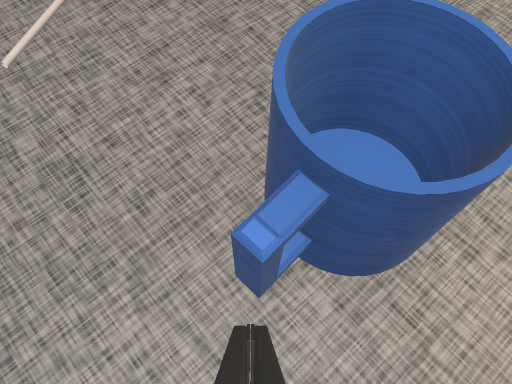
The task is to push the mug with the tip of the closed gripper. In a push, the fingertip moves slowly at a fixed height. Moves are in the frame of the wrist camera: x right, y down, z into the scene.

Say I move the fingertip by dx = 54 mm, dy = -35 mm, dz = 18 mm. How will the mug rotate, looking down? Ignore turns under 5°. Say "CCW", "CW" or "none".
CCW
